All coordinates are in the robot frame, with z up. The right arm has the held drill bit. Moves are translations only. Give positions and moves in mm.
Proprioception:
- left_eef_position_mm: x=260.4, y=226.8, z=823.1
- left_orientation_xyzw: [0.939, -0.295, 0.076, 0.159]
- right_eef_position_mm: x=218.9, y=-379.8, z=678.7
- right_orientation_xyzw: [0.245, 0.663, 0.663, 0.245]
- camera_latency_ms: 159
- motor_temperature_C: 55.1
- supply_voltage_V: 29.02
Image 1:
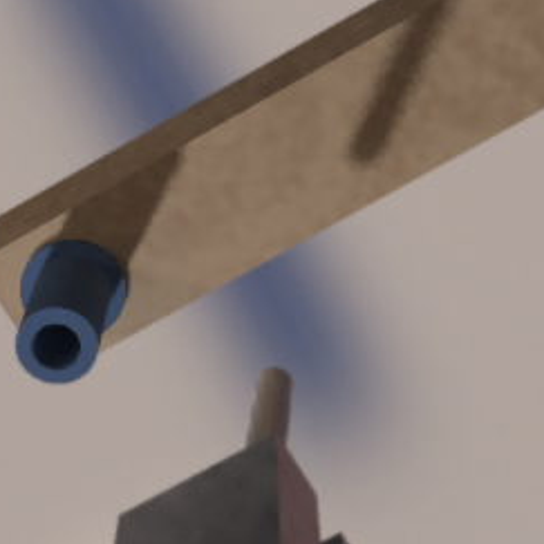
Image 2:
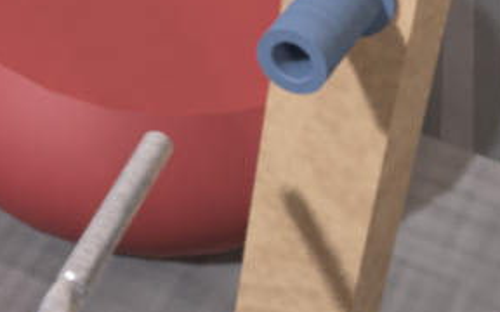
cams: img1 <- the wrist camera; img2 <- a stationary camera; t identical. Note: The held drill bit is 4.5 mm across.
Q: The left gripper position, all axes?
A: x=260.4, y=226.8, z=823.1
